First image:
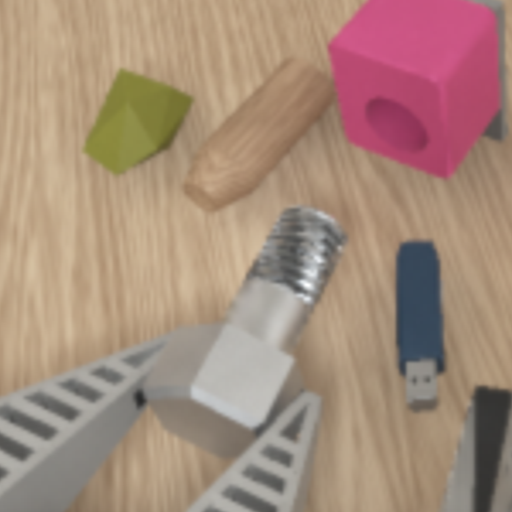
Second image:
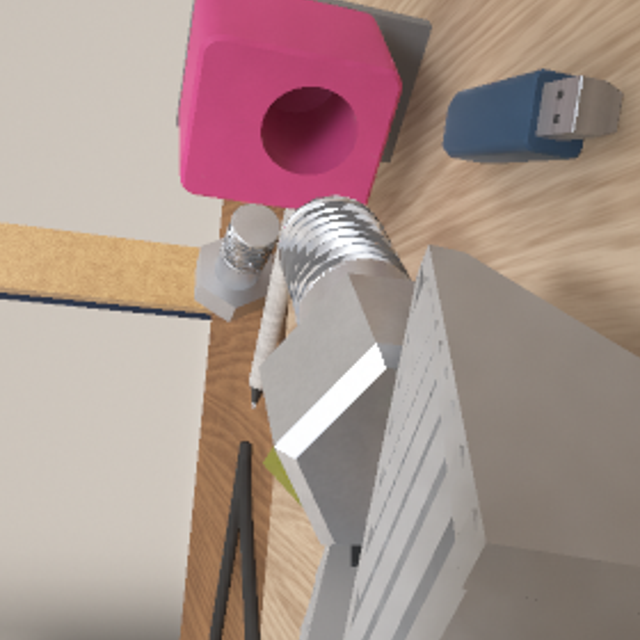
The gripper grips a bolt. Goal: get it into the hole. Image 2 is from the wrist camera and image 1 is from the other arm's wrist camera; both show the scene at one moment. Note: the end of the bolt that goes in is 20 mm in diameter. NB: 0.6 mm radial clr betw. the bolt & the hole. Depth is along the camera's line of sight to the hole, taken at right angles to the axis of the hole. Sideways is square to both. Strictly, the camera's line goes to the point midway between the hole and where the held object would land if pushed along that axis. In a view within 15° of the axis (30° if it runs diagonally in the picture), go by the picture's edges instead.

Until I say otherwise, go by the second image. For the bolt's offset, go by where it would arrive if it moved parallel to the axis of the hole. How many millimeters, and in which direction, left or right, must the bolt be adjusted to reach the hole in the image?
1 mm, right

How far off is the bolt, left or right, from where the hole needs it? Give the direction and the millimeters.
1 mm left

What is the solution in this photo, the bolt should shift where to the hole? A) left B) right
B

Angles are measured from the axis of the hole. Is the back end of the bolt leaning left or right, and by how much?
Right, 4°

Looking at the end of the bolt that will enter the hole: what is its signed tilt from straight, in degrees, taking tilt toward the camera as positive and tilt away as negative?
-8°
